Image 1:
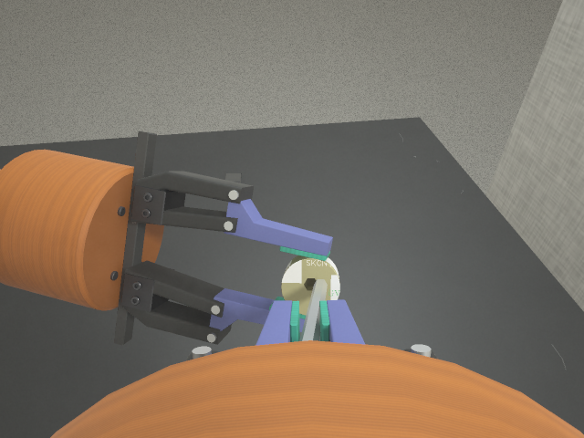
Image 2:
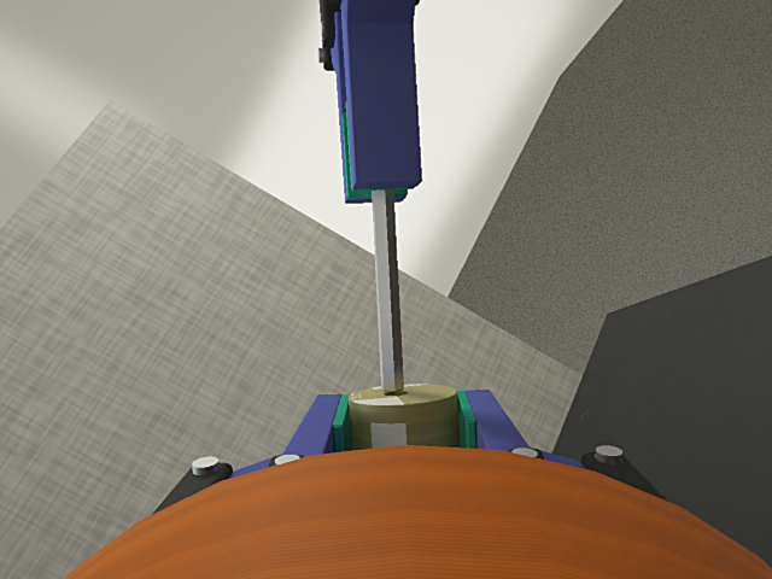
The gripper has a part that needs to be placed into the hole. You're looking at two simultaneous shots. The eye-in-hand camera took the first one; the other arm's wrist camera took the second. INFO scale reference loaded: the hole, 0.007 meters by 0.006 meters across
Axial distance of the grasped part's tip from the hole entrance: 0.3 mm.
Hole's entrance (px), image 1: (311, 284)
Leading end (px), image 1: (320, 284)
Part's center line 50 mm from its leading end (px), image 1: (312, 323)
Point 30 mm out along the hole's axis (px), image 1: (308, 304)
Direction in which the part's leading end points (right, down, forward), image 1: [0.12, -0.12, 0.98]
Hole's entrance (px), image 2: (396, 393)
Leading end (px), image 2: (392, 389)
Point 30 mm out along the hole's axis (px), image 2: (389, 277)
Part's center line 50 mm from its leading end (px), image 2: (383, 199)
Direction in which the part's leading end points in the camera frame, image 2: [0.05, 1.00, 0.04]
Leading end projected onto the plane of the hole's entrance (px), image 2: (392, 390)
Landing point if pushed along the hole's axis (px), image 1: (320, 284)
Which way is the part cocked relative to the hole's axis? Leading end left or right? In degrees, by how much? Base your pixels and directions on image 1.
Right, 3 degrees
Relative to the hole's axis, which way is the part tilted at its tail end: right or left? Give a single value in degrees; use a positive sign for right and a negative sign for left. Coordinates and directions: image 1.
-3
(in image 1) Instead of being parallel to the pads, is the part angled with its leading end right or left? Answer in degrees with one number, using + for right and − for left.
5
